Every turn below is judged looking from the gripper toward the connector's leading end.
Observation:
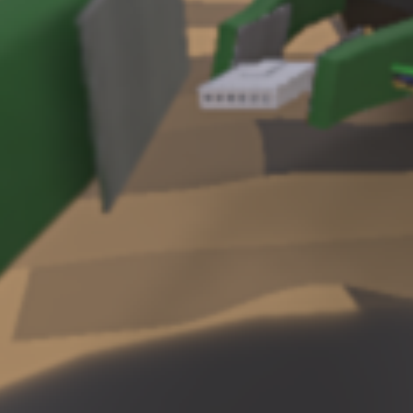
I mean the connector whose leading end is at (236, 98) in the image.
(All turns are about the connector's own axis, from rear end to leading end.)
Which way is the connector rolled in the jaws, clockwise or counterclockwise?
Clockwise
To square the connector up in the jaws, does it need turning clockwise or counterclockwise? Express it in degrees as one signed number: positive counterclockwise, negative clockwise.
+18
